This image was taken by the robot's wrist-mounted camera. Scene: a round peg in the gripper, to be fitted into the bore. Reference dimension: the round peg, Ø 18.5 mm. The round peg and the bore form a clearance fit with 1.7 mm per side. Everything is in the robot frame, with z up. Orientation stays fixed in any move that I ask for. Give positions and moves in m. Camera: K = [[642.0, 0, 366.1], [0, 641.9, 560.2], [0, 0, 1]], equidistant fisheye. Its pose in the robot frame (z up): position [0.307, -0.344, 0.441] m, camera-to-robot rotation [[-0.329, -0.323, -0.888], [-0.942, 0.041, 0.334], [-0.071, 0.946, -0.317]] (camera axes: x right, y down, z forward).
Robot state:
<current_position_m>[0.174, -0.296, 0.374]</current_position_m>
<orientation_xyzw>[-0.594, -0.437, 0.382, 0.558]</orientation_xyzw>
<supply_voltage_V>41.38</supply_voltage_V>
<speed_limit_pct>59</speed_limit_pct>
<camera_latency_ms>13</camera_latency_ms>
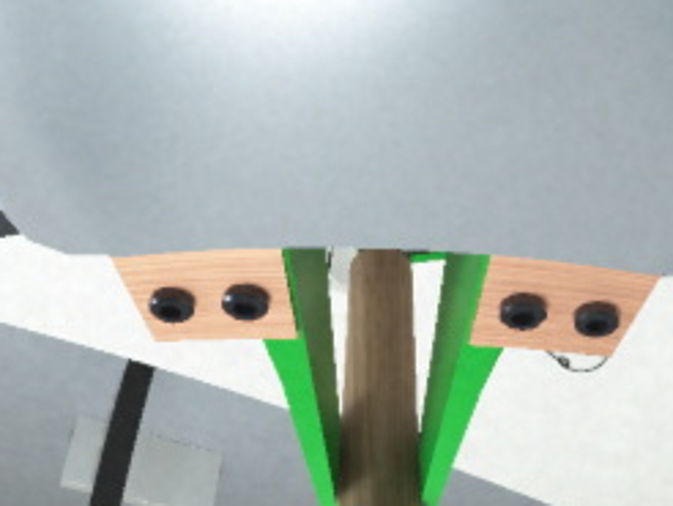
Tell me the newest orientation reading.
[-0.594, -0.437, 0.382, 0.558]
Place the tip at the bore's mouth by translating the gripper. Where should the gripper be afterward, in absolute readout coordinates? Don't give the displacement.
[0.175, -0.291, 0.373]
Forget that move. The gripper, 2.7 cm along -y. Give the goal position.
[0.174, -0.323, 0.374]
